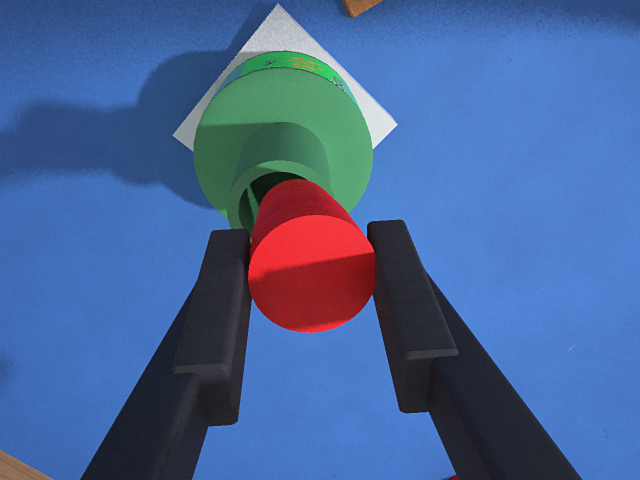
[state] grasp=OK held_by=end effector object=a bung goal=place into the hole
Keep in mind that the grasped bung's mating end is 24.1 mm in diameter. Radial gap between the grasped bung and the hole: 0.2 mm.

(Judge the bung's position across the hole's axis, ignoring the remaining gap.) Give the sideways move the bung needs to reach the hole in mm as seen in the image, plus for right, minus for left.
-4.1 mm
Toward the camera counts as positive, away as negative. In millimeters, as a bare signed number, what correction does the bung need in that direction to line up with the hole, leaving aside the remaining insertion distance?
-3.2
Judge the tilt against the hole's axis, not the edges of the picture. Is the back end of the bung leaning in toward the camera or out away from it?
toward
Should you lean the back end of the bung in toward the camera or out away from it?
away
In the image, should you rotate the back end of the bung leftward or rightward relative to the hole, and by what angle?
Leftward, 4.8°
